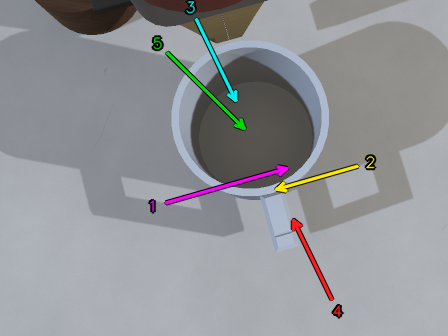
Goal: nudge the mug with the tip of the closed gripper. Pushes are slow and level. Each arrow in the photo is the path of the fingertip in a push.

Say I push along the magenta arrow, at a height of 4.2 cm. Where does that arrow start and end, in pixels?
From (166, 202) to (286, 168)

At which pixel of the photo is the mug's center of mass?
(256, 141)

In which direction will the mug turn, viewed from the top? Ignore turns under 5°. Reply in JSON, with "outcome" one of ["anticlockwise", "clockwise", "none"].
{"outcome": "anticlockwise"}
